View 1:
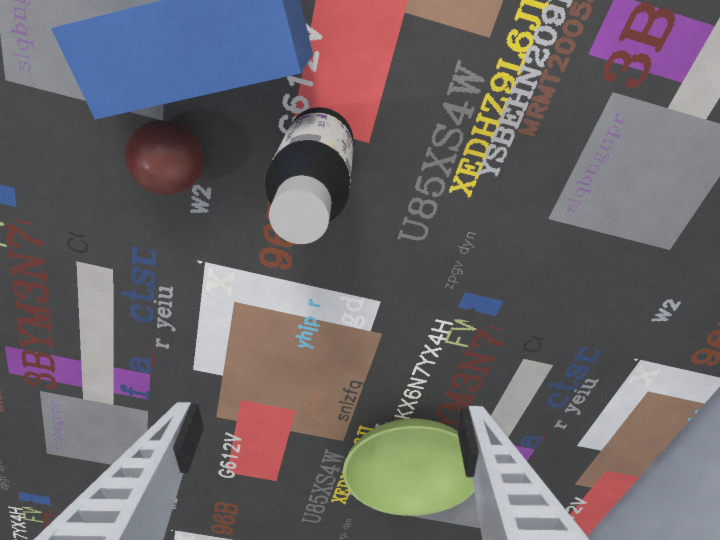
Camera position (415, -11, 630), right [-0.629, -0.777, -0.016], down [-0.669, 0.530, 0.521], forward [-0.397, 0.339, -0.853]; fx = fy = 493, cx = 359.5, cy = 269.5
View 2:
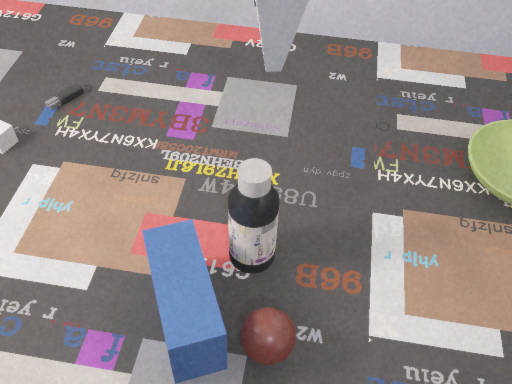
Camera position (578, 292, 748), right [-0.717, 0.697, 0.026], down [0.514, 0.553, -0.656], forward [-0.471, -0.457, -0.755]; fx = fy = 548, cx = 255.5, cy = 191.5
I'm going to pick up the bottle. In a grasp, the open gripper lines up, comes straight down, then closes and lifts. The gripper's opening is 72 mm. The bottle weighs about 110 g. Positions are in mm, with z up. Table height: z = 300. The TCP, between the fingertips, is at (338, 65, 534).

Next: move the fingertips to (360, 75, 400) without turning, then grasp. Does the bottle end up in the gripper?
Yes

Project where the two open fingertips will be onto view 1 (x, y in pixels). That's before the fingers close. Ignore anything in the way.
(231, 194) and (375, 195)

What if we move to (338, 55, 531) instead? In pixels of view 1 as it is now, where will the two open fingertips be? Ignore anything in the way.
(226, 394) and (485, 397)

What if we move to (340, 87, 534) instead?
(148, 445) and (393, 448)

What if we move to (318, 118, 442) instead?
(215, 341) and (361, 343)

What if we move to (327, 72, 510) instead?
(232, 387) and (446, 390)
